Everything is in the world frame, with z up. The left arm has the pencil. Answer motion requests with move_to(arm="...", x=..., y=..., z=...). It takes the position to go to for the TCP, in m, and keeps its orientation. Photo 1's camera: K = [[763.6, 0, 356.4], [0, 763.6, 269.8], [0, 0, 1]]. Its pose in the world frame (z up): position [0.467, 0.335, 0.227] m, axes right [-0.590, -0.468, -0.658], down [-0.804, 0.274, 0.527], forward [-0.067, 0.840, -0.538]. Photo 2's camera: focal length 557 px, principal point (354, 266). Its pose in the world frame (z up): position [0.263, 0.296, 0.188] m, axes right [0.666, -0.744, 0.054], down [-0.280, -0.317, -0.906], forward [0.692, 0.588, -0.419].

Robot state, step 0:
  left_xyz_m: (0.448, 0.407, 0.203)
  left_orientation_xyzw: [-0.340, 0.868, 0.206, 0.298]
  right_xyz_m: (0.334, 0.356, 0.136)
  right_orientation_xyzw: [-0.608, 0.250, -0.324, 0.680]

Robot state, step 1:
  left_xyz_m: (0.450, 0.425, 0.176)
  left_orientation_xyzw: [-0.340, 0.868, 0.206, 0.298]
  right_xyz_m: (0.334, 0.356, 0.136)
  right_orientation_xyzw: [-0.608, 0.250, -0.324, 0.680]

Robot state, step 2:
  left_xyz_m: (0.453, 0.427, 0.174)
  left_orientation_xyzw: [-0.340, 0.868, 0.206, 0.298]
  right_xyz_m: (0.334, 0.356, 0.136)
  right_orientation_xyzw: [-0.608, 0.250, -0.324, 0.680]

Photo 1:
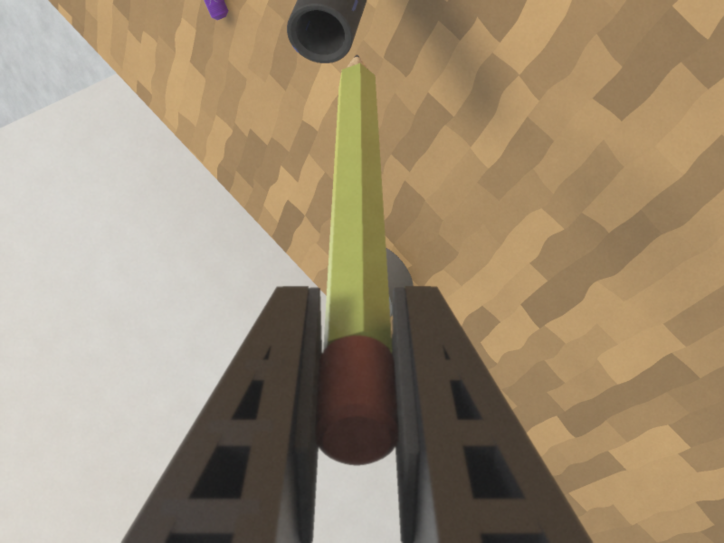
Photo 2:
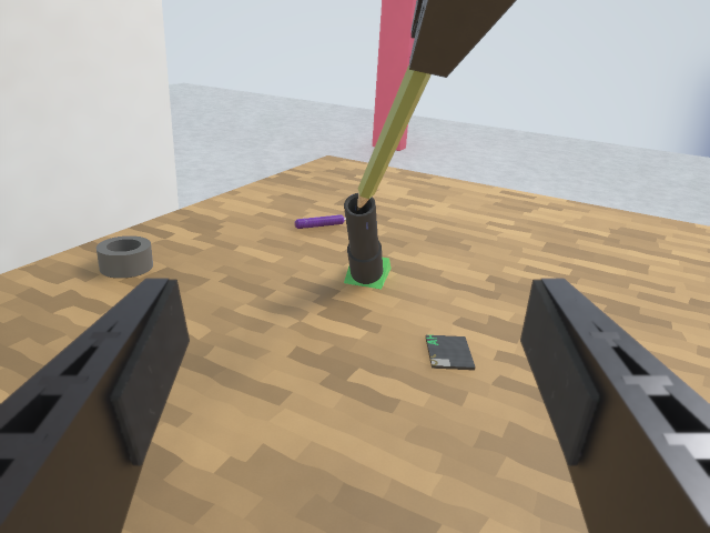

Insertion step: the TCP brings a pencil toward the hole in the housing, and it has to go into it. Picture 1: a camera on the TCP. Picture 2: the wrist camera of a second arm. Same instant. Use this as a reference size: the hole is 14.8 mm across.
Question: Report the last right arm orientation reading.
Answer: [-0.608, 0.250, -0.324, 0.680]

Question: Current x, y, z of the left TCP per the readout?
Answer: (0.453, 0.427, 0.174)

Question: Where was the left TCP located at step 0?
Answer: (0.448, 0.407, 0.203)

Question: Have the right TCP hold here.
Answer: move_to(arm="right", x=0.334, y=0.356, z=0.136)
